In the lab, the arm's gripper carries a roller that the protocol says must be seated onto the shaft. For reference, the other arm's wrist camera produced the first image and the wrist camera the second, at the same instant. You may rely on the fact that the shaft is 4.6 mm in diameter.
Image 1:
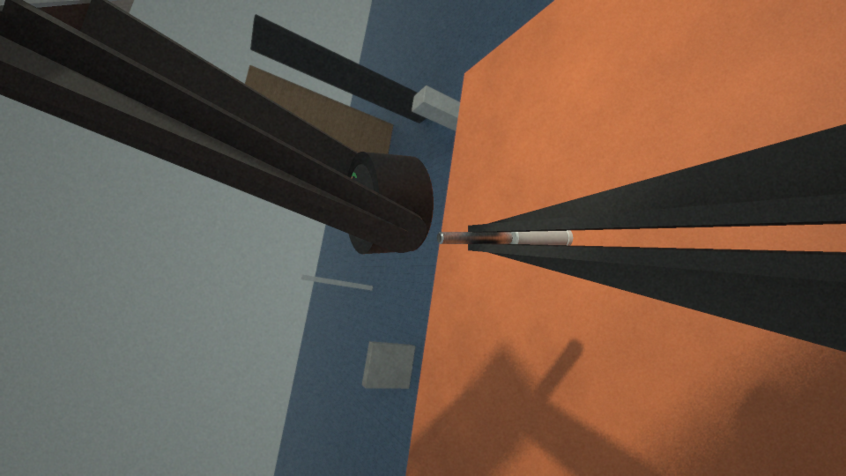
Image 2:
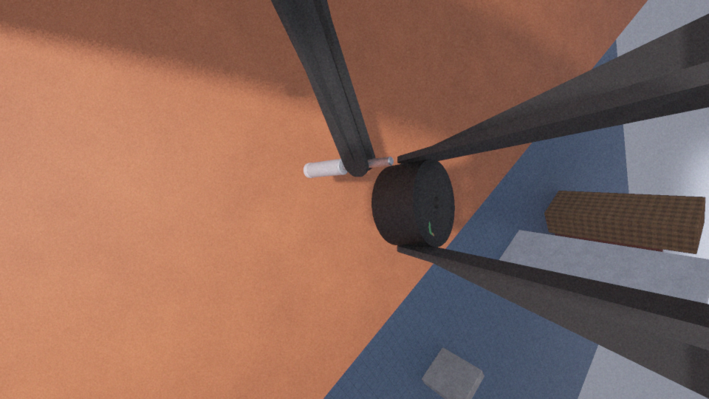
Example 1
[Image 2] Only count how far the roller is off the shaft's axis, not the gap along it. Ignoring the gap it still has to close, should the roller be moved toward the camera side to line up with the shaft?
No
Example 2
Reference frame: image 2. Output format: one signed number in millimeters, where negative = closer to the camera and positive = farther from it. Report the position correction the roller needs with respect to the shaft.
3.9
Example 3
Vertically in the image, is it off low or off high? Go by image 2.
Low
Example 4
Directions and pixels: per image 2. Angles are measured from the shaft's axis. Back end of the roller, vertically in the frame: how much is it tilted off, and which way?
3°, up
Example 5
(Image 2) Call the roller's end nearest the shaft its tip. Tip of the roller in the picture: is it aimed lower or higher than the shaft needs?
lower
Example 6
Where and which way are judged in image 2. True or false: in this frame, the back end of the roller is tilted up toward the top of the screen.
True
